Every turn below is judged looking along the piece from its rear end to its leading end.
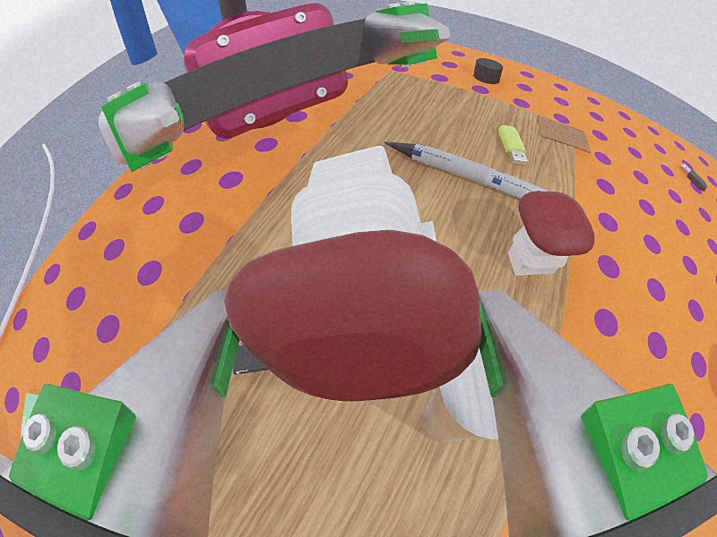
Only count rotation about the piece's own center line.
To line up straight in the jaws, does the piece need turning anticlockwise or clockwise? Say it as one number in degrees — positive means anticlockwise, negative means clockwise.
-17
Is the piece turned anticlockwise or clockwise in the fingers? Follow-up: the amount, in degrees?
anticlockwise, 17°
